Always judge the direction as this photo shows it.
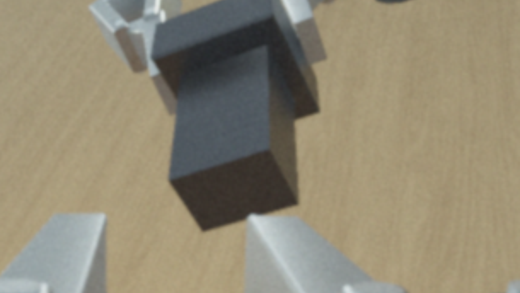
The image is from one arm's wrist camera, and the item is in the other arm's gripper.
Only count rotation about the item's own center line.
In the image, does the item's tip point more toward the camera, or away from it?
Toward
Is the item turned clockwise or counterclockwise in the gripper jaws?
Counterclockwise
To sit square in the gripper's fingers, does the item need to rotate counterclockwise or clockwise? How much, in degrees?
Clockwise, 5°
